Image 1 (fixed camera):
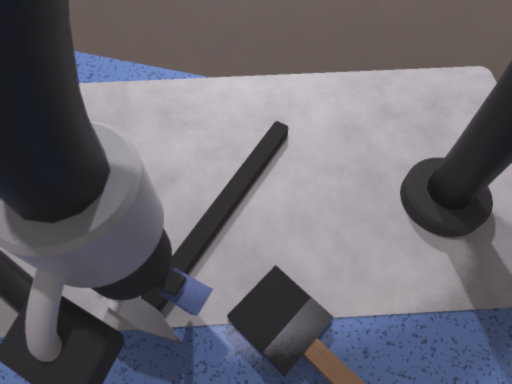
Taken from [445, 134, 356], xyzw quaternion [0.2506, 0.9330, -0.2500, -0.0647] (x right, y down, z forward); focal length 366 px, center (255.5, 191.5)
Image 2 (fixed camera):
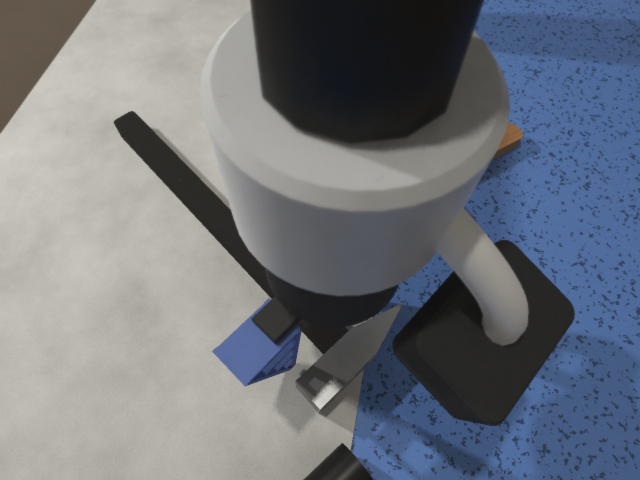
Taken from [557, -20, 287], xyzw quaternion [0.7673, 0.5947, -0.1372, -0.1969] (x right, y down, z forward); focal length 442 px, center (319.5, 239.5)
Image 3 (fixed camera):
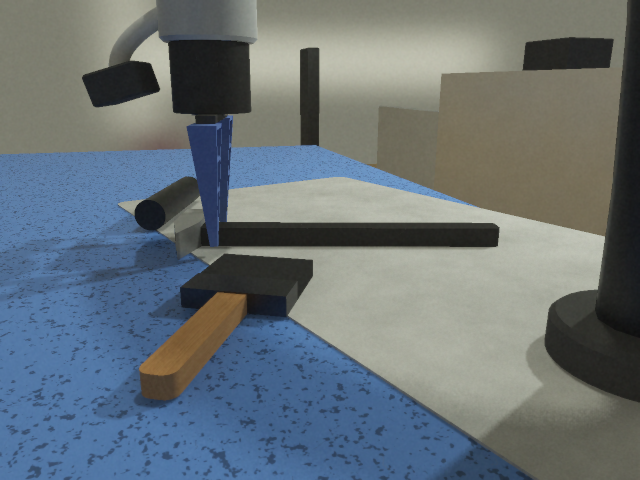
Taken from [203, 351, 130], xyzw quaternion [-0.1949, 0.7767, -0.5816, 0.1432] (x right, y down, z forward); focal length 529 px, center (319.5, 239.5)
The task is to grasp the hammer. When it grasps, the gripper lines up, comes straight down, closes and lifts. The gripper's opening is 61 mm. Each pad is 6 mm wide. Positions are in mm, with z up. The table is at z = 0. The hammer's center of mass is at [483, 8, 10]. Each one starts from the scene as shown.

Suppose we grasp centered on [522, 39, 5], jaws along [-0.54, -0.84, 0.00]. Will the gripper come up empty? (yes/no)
yes

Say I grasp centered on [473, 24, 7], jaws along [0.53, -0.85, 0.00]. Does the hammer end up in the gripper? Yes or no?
Yes

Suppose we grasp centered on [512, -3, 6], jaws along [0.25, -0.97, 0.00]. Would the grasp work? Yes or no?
No

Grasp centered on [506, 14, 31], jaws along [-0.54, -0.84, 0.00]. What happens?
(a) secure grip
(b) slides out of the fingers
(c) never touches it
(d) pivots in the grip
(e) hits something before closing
c

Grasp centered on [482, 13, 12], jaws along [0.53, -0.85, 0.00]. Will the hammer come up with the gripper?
Yes.
